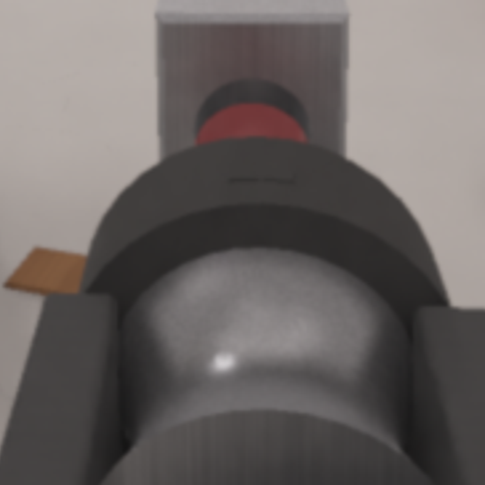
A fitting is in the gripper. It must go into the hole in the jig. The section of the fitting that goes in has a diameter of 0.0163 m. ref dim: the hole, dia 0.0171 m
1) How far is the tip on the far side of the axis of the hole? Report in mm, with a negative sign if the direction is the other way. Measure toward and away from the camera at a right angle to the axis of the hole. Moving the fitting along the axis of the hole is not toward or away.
+0.3
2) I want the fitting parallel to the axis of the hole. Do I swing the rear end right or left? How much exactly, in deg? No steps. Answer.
0°
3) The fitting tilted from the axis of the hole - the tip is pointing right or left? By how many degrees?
0°
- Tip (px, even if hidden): [251, 155]
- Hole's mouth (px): [252, 133]
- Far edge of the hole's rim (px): [254, 186]
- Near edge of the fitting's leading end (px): [249, 104]
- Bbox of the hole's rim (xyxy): [194, 78, 310, 185]
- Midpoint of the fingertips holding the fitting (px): [262, 390]
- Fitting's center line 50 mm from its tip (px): [262, 381]
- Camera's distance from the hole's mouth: 16.1 cm
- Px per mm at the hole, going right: 6.9
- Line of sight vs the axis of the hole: 24°
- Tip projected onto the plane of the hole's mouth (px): [250, 134]
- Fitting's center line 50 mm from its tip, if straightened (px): [261, 381]
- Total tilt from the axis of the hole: 0°
